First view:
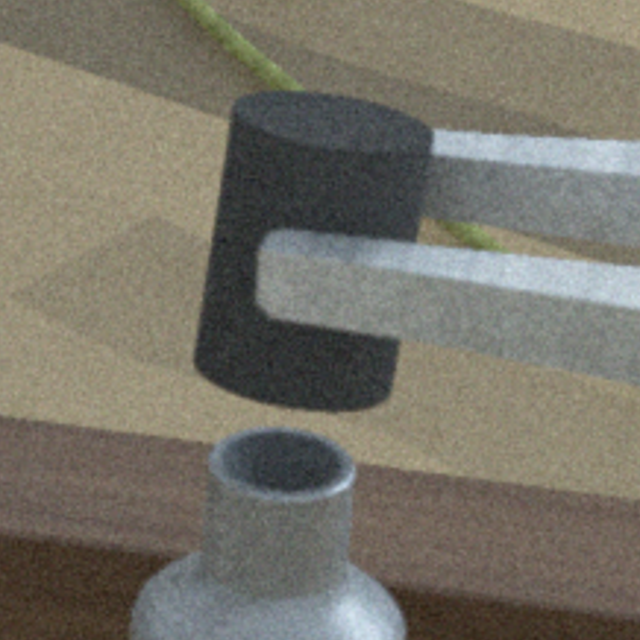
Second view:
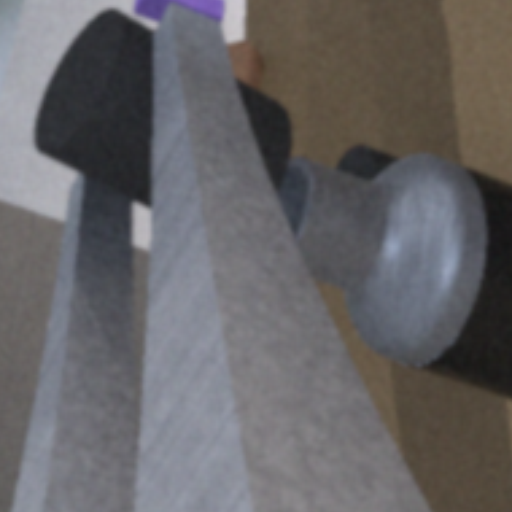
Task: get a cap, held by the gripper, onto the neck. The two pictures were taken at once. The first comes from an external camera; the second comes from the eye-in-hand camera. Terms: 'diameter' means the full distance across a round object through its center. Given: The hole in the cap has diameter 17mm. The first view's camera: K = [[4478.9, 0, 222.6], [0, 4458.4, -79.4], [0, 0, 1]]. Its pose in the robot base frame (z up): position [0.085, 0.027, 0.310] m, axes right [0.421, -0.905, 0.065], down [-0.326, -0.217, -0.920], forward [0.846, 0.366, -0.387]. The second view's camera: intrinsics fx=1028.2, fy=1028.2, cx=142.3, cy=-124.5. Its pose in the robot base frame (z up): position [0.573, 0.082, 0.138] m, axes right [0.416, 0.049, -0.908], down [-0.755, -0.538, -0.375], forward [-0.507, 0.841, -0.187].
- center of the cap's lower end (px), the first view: (292, 377)
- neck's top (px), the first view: (281, 461)
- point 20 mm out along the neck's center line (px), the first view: (295, 294)
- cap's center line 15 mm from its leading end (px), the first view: (313, 244)
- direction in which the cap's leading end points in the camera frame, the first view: [-0.15, 0.96, 0.22]
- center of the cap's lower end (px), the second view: (244, 170)
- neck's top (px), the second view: (283, 208)
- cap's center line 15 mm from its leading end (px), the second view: (159, 123)
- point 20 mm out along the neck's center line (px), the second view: (158, 164)
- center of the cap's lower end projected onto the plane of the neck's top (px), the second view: (295, 188)
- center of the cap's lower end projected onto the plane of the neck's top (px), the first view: (286, 444)

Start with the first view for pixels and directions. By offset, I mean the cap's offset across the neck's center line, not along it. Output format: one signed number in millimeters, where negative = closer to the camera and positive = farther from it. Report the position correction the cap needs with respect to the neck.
-4

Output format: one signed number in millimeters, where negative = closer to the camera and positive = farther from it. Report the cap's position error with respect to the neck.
4

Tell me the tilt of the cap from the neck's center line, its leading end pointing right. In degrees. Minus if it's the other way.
-4

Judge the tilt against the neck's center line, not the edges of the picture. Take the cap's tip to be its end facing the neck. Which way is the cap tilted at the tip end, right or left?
Left

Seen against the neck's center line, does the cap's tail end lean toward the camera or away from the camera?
away

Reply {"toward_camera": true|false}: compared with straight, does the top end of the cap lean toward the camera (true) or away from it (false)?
{"toward_camera": false}

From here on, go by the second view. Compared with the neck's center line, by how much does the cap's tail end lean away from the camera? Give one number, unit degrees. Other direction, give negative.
-8

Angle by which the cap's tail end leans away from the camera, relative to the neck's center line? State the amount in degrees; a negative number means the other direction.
-8

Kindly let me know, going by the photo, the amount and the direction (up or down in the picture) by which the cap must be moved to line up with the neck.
Down, 3 mm

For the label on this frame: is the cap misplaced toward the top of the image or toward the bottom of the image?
Top
